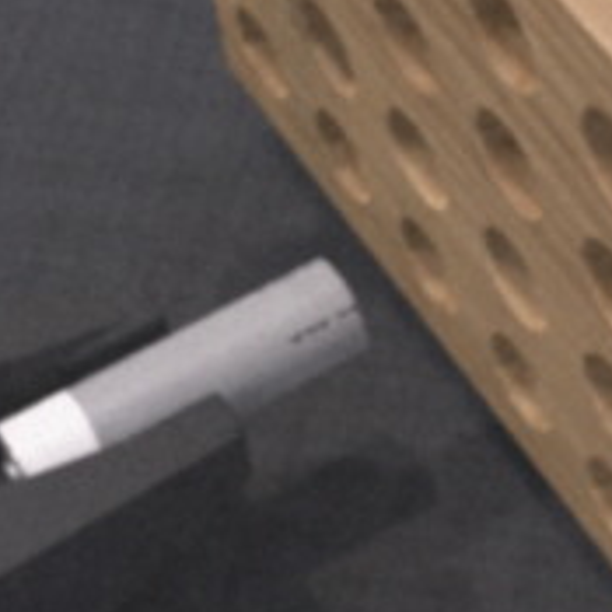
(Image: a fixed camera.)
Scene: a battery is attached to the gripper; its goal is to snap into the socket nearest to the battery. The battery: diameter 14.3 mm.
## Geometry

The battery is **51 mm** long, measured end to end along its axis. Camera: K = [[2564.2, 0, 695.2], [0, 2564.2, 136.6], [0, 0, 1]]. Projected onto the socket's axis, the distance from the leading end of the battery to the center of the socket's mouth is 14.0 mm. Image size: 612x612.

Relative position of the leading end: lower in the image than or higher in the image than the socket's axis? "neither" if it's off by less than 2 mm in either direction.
neither
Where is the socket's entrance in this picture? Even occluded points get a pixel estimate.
(427, 264)
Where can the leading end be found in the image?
(343, 303)
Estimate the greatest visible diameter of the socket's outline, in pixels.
103 px
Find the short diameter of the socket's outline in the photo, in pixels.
28 px
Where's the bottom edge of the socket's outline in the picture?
(451, 310)
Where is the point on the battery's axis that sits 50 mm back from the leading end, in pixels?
(19, 475)
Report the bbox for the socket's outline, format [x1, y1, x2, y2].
[400, 218, 454, 310]
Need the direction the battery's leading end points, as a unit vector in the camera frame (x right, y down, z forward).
[0.82, -0.44, 0.38]
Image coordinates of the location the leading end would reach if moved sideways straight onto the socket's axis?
(342, 309)
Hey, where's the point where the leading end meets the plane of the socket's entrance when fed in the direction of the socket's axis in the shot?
(428, 258)
